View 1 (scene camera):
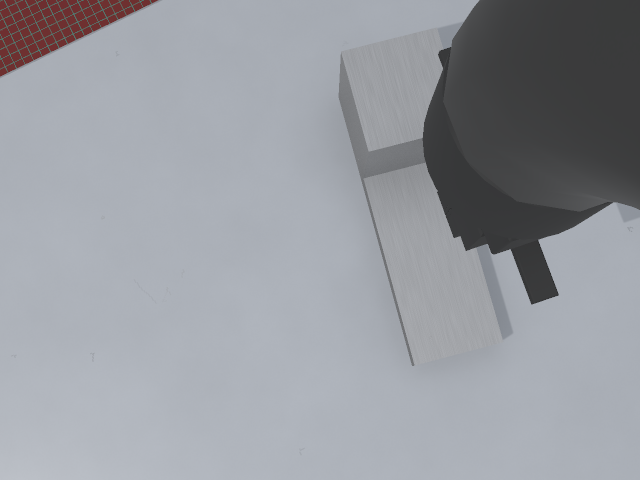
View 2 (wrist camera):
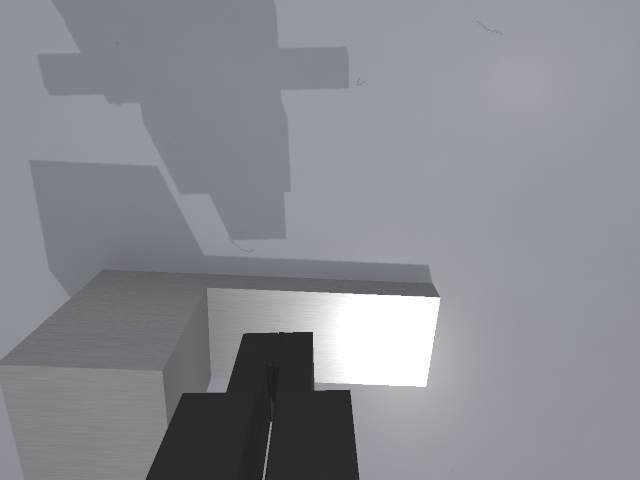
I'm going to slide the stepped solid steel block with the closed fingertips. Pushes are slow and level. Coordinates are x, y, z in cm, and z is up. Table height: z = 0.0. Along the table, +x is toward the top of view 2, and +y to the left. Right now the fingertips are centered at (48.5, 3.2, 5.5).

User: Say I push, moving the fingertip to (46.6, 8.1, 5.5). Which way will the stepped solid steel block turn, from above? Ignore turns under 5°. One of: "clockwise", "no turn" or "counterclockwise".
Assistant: no turn

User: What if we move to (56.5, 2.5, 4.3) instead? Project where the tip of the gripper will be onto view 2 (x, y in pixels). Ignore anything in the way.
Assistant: (296, 130)

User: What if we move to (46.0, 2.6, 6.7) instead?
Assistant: (298, 434)

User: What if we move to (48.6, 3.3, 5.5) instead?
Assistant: (278, 355)

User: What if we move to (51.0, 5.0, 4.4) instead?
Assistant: (233, 283)

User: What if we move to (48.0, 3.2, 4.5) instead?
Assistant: (282, 351)

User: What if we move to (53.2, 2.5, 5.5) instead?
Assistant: (298, 237)

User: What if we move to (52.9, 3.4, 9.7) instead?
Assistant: (255, 309)
